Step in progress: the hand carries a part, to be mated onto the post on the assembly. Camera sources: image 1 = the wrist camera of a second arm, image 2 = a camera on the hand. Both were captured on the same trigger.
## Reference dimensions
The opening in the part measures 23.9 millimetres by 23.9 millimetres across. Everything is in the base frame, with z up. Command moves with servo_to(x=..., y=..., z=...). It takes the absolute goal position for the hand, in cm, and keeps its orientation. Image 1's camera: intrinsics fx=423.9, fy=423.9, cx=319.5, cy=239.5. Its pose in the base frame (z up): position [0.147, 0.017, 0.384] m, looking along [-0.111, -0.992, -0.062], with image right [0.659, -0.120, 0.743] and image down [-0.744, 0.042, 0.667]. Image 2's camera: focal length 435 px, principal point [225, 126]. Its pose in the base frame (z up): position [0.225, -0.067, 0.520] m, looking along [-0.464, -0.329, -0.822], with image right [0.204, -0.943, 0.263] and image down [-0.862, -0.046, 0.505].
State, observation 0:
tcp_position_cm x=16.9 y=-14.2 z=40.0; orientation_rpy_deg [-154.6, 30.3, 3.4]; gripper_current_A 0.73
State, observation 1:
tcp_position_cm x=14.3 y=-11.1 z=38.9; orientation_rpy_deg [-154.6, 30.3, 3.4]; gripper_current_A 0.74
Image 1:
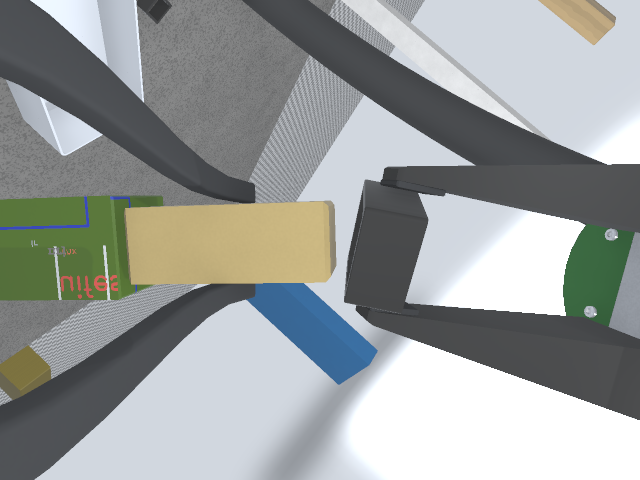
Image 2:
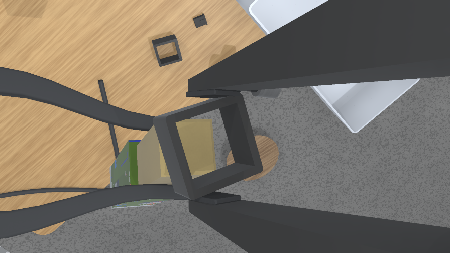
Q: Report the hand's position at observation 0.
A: x=16.9 y=-14.2 z=40.0

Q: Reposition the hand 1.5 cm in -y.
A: servo_to(x=14.3, y=-12.6, z=38.9)
